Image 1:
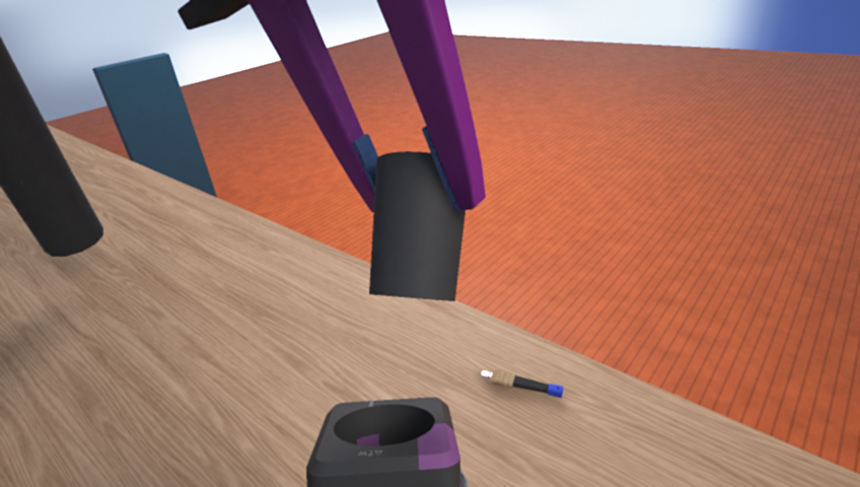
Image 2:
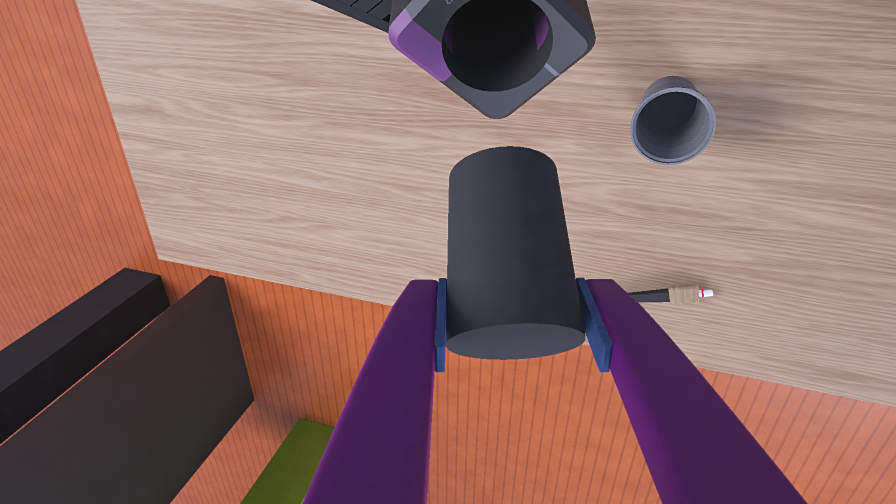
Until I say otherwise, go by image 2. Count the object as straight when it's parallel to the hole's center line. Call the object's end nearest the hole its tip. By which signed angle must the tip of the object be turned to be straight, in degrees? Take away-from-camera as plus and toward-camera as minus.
+12°
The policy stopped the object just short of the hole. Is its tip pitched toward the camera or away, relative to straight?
Its tip is pitched toward the camera.
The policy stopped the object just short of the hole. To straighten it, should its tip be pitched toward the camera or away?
Its tip should be pitched away from the camera.
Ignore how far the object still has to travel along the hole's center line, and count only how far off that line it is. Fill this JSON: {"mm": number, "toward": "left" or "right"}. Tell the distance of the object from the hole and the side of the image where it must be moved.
{"mm": 0.9, "toward": "right"}
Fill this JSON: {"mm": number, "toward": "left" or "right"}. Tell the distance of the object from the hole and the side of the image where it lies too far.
{"mm": 0.9, "toward": "left"}
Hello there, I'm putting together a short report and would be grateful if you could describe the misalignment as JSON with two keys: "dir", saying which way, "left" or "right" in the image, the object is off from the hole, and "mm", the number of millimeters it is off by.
{"dir": "left", "mm": 0.9}
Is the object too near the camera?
No
